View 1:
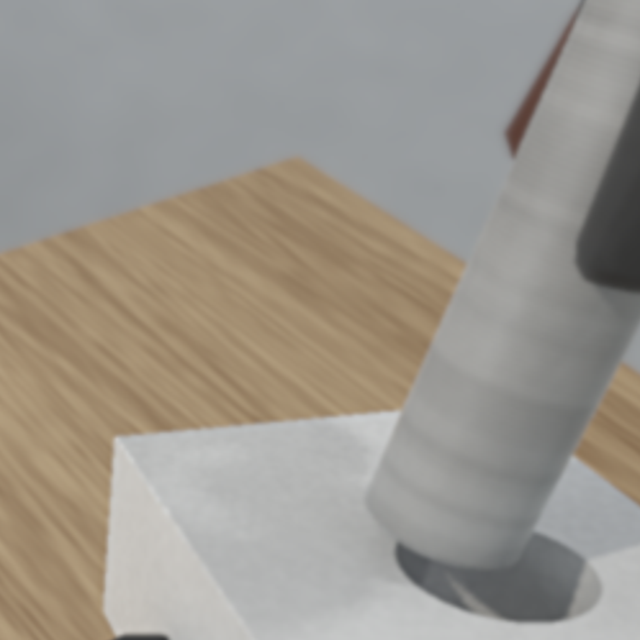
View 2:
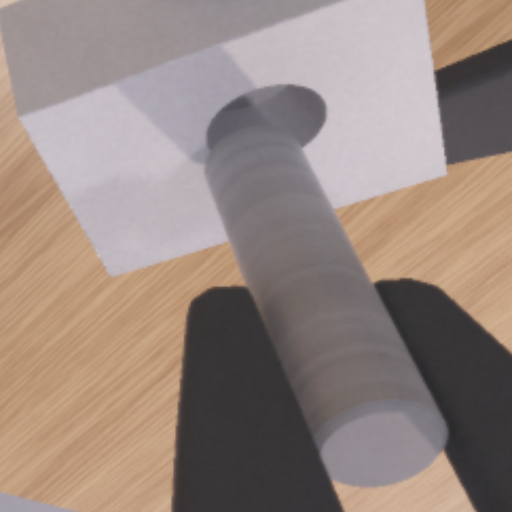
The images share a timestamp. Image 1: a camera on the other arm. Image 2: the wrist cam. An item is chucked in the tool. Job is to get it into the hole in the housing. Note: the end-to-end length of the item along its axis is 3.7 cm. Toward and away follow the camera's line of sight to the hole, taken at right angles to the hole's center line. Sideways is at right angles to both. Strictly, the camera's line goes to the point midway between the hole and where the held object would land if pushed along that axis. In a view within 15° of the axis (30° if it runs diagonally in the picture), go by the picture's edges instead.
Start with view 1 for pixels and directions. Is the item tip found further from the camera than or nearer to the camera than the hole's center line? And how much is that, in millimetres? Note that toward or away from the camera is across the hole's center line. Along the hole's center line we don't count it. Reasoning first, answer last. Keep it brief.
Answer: View 1: leading end at (436, 531), hole at (495, 567)
View 2: leading end at (251, 161), hole at (266, 126)
Let g be the gap along the axis, d the offset away from view 1's camera, and s the offset to the right in view 1
s ≈ -3.8 mm
In view 1 it looks 1.4 mm out along the axis: 0.86 g + 0.51 d + 0.01 s = 1.4
In view 2 it looks 2.9 mm out along the axis: 0.78 g - 0.39 d - 0.48 s = 2.9
Solving: g = 1.5 mm, d = 0.3 mm
Final answer: 0.3 mm further
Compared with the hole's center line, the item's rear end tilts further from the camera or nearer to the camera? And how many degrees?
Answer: 7° further
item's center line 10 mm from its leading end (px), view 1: (501, 397)
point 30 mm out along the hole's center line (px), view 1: (604, 102)
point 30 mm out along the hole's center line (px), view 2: (374, 386)
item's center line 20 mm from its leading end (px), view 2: (310, 292)
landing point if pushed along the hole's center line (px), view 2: (247, 150)
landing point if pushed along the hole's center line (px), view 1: (432, 551)
